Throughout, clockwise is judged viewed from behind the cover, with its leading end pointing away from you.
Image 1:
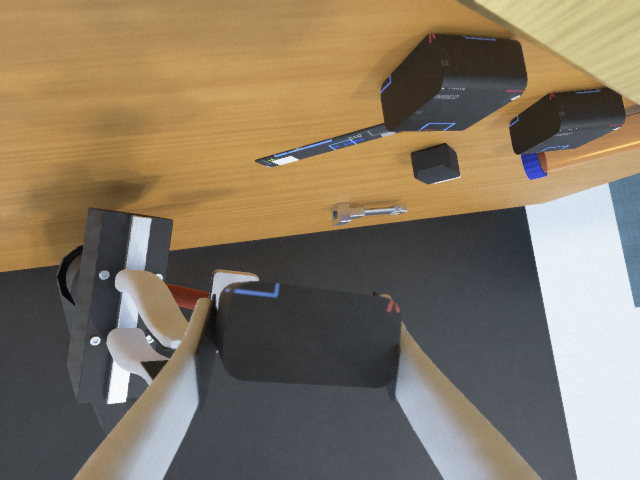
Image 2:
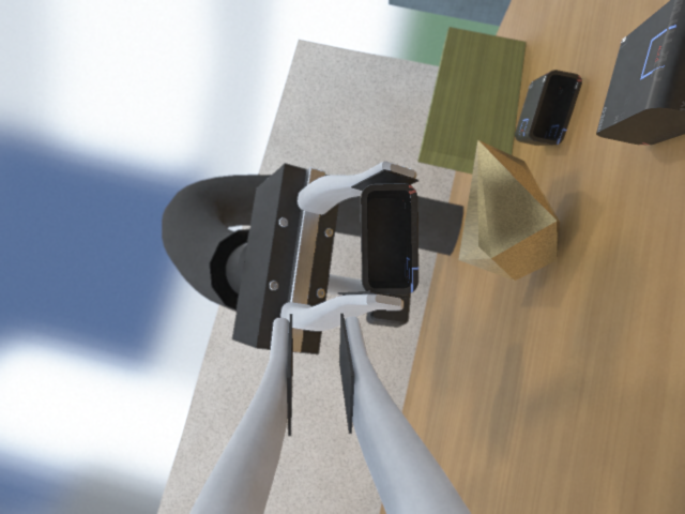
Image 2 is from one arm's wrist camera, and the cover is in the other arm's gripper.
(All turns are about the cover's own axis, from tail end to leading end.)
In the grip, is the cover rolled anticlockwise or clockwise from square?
Clockwise
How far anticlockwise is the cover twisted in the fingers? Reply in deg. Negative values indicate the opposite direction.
-8
